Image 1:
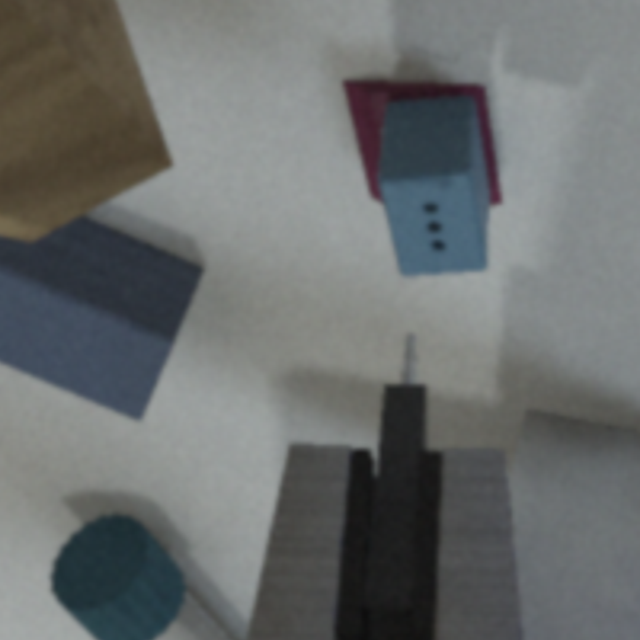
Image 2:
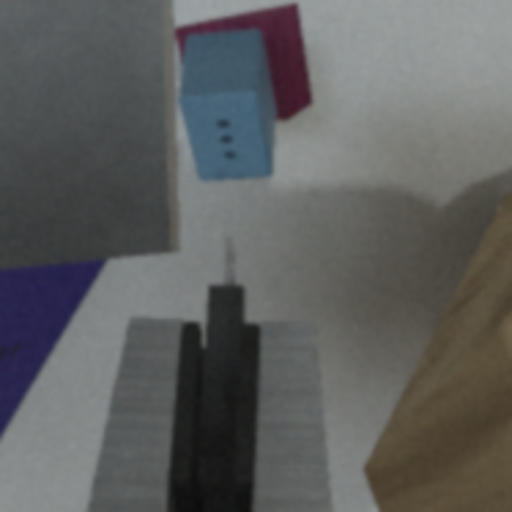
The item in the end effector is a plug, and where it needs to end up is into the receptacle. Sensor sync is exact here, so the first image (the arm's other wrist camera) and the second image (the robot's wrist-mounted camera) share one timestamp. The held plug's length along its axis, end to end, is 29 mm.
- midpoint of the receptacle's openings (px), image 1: (434, 227)
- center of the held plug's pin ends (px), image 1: (411, 356)
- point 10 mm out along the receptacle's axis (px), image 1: (429, 304)
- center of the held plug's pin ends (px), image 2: (230, 254)
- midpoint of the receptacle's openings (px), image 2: (226, 140)
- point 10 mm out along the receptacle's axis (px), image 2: (221, 205)
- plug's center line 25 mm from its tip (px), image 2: (220, 467)
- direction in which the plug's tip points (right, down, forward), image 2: [0.00, -0.82, 0.57]
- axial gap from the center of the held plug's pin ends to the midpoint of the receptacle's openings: 16.5 mm
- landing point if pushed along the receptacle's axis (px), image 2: (238, 142)
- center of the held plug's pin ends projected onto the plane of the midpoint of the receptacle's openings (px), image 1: (420, 224)

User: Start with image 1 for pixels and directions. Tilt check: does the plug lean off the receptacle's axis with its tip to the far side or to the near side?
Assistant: far side

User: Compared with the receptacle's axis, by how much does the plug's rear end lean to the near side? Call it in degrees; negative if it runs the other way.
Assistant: 2
